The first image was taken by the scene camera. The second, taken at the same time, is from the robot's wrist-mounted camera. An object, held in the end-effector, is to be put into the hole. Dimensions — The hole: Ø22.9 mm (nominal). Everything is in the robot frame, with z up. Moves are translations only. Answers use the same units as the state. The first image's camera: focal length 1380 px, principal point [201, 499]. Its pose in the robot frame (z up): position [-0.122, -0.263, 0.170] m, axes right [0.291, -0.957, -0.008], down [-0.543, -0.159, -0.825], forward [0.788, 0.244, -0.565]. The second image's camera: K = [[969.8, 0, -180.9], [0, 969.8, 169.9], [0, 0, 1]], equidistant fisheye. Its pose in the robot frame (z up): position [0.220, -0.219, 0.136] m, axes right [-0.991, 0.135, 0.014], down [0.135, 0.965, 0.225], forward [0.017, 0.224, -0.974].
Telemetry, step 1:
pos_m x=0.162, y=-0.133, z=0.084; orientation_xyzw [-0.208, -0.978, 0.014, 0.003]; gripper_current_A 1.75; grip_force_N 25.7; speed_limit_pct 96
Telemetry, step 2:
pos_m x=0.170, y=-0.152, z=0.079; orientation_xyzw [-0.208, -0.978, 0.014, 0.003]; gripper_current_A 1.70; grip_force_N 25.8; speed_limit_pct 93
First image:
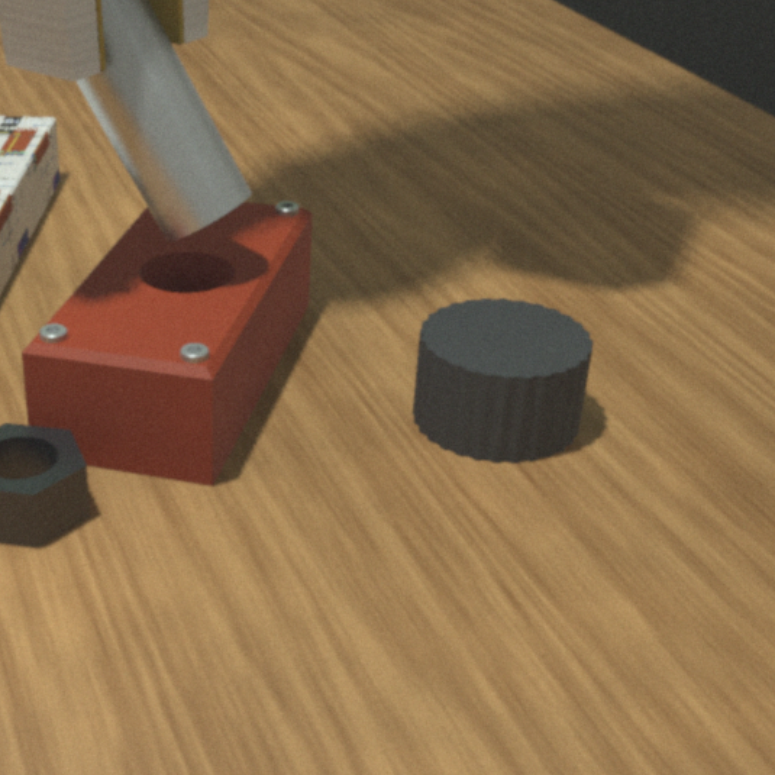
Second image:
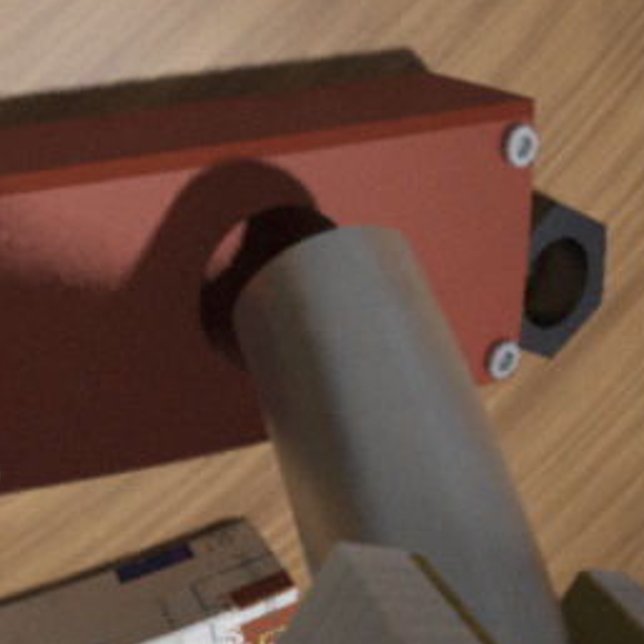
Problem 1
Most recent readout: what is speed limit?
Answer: 93%
